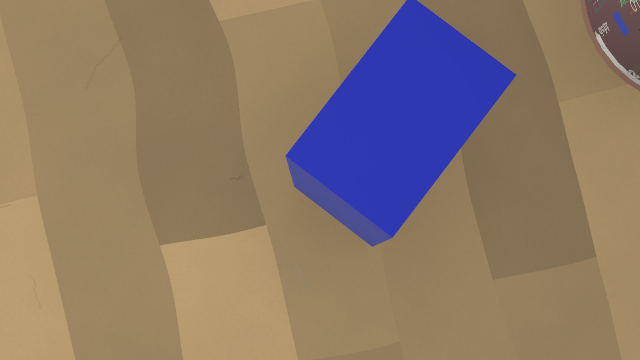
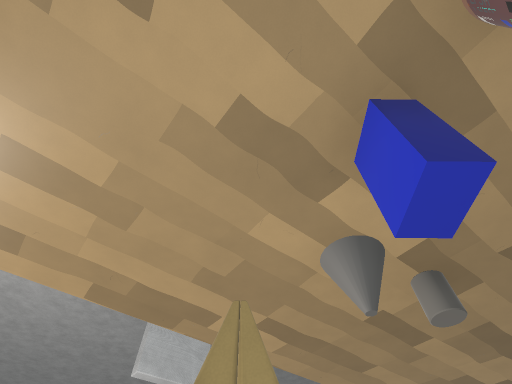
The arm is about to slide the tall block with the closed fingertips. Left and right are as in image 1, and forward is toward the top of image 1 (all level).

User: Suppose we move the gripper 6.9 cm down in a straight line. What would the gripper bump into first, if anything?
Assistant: Nothing
